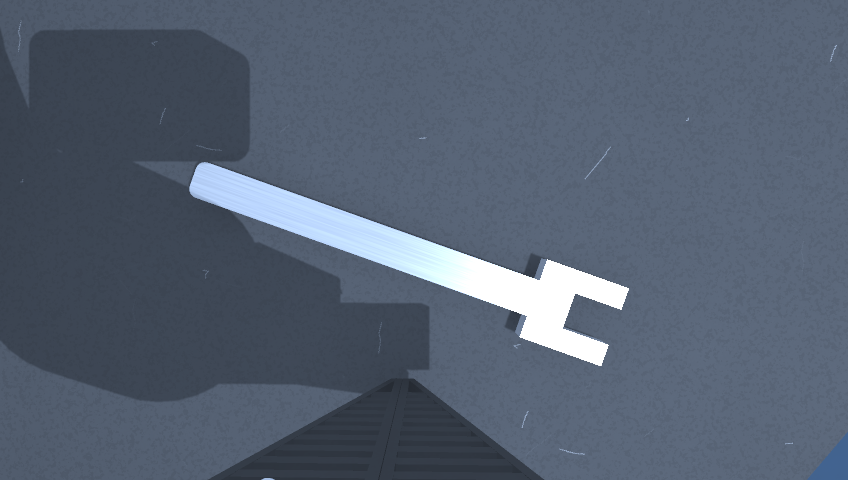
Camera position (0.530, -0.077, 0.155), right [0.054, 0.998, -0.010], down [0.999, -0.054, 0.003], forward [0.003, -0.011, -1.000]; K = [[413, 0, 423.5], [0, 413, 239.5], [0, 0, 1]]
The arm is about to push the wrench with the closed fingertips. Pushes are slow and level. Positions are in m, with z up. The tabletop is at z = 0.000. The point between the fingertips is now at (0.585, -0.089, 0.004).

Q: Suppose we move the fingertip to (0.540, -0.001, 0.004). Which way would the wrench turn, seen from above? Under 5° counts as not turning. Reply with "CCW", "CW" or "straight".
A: CCW

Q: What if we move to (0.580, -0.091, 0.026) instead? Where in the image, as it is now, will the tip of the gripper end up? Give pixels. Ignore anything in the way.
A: (389, 401)

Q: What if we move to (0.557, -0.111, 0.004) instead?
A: (337, 316)

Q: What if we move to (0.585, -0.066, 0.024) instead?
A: (471, 411)
